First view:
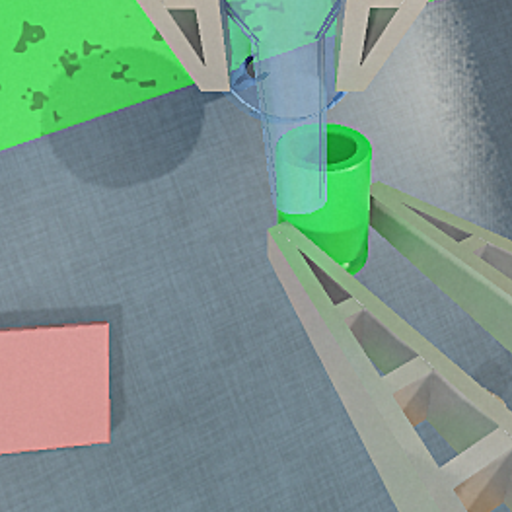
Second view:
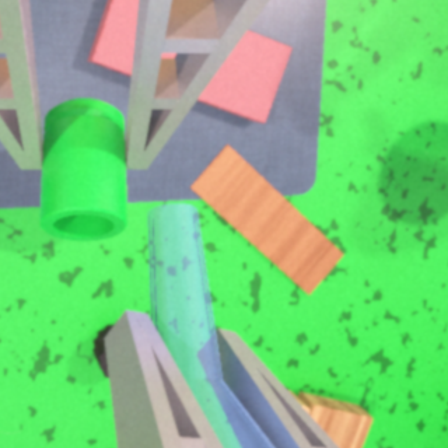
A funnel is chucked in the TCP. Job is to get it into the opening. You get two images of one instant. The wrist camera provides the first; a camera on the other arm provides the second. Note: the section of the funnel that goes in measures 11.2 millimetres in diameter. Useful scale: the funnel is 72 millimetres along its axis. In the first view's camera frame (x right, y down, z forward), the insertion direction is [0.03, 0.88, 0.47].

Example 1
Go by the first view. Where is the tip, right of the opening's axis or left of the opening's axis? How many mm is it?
4 mm left
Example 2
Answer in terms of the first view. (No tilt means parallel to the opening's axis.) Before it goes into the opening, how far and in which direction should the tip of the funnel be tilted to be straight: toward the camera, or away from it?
2° away from the camera
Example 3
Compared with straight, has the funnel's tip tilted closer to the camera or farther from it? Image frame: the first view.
Closer to the camera.
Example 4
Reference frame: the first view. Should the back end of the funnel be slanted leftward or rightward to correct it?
It should be slanted rightward.
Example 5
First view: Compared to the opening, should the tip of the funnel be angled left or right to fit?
Left.
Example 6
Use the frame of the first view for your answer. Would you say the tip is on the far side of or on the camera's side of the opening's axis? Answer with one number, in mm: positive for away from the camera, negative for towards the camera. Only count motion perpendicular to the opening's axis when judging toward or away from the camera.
-21
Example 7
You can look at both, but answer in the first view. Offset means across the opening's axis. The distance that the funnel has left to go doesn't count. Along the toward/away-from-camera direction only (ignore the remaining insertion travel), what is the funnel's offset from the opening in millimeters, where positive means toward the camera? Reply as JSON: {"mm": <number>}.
{"mm": 21}
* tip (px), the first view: [299, 198]
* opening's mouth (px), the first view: [323, 146]
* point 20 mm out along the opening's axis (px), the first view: [324, 49]
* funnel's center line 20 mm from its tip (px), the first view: [291, 89]
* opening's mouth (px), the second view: [83, 226]
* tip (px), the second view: [172, 212]
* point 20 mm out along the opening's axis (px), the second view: [83, 324]
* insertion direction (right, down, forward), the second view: [0.00, -0.89, 0.46]
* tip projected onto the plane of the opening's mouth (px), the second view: [171, 196]
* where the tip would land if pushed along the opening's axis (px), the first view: [299, 214]
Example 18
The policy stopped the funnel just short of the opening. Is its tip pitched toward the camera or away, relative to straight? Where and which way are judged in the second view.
Its tip is pitched toward the camera.
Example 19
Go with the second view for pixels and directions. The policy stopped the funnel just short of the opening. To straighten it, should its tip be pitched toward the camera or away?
Its tip should be pitched away from the camera.
